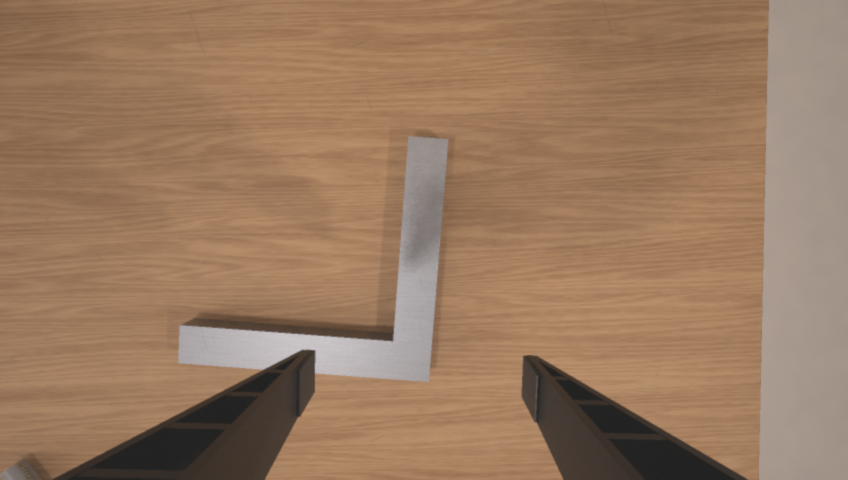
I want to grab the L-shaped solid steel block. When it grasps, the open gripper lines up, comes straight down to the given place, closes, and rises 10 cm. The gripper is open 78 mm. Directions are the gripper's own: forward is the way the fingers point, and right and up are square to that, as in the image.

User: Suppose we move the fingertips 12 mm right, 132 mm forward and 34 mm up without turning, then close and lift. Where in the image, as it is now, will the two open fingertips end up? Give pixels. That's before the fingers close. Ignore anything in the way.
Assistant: [381, 248] and [498, 251]

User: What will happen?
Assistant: It swings in the fingers, since they grip too far from its center of mass.

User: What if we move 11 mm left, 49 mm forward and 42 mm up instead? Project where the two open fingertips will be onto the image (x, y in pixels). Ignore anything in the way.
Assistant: [317, 247] and [479, 251]

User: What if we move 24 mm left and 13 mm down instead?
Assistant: [251, 404] and [456, 409]
